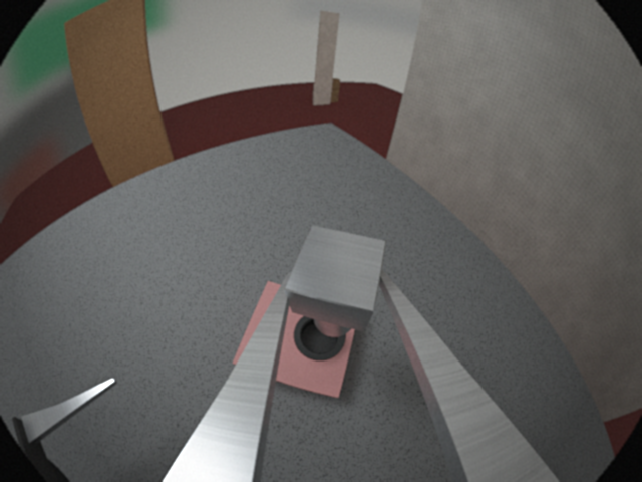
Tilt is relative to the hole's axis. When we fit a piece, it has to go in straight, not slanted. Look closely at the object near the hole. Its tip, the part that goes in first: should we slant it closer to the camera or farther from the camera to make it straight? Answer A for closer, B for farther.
A
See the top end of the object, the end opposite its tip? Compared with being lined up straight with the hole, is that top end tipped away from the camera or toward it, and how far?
Toward the camera, 2 degrees.
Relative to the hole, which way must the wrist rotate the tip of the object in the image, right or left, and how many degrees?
Left, 5 degrees
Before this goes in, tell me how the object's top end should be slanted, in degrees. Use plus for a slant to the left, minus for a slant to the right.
-5°
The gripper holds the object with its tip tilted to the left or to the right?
The tip is tilted to the right.
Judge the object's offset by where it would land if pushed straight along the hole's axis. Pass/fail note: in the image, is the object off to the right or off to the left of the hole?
Off to the right
